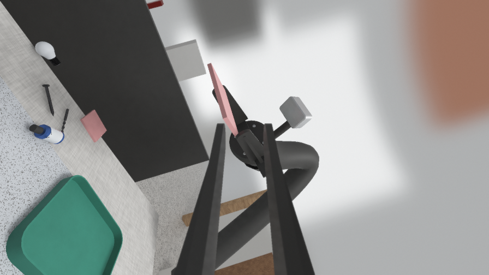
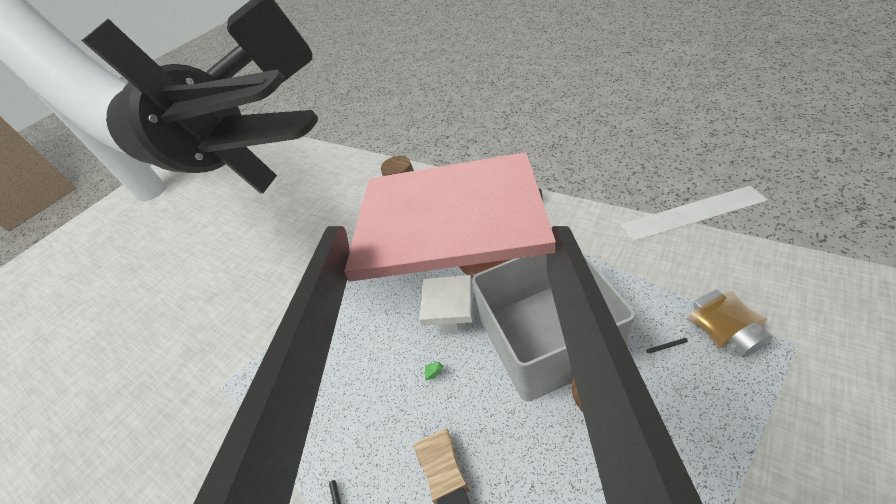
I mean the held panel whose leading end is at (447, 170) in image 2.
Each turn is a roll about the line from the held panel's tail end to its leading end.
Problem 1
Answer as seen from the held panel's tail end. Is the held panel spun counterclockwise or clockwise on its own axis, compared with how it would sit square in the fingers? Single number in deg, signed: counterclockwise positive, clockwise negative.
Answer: 10.3
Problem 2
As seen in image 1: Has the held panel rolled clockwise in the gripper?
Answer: Yes
